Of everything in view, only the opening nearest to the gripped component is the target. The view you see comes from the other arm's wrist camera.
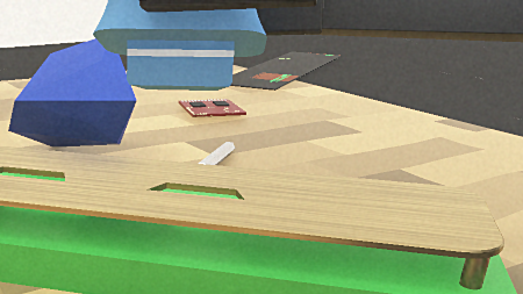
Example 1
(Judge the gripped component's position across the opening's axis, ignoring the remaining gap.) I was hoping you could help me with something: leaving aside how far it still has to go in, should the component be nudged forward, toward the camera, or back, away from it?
forward
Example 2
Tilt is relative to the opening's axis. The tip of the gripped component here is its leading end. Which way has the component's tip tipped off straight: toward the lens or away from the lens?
Toward the lens, by 20°.
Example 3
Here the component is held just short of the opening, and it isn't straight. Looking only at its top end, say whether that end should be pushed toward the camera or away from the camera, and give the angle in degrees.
Toward the camera, 20°
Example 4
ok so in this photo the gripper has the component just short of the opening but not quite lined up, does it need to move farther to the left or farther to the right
farther to the right
